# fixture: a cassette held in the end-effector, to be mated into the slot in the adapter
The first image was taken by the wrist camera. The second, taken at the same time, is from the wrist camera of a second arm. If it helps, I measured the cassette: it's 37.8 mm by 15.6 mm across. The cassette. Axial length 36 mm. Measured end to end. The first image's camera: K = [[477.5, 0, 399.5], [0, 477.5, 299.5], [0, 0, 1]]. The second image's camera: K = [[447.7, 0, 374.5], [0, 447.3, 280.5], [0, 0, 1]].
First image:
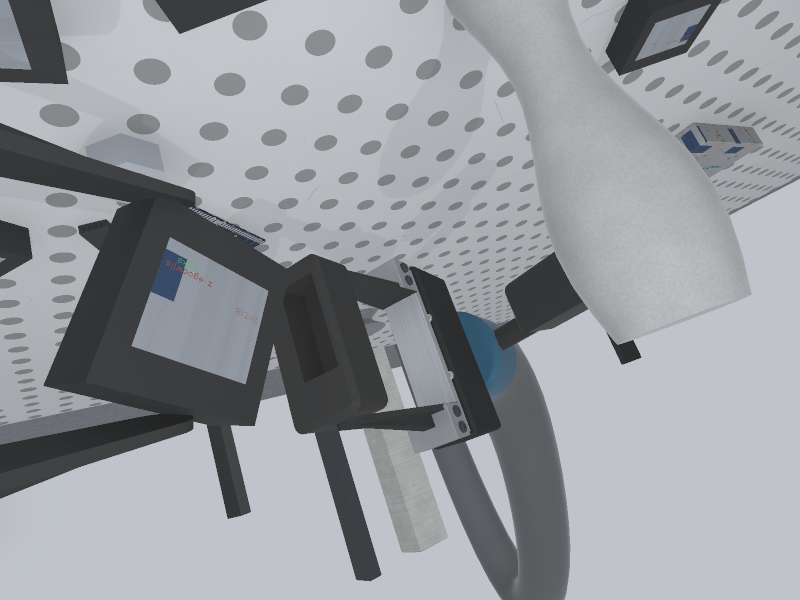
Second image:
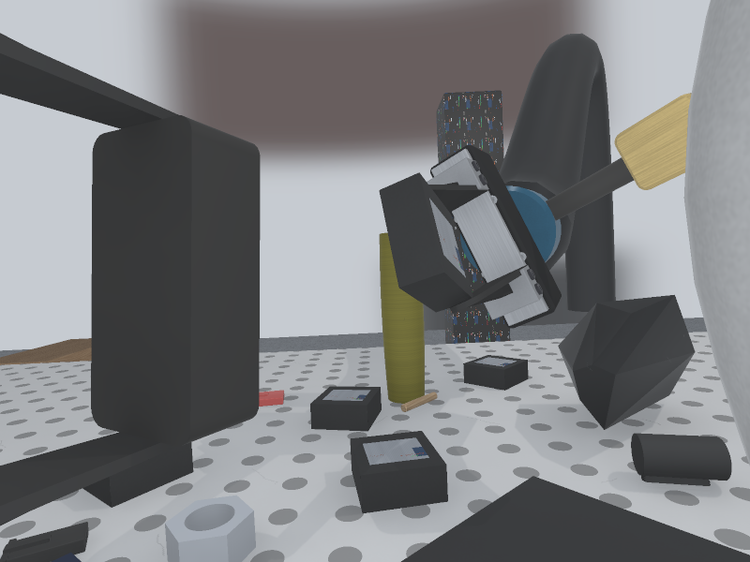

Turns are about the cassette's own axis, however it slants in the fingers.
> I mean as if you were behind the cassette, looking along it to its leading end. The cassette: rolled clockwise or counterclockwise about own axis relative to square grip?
Counterclockwise
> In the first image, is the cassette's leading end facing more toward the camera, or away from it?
Away
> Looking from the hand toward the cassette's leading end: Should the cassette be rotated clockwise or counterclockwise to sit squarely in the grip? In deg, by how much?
8° clockwise
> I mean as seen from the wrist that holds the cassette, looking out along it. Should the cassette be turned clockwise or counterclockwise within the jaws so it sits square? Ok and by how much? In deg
8° clockwise
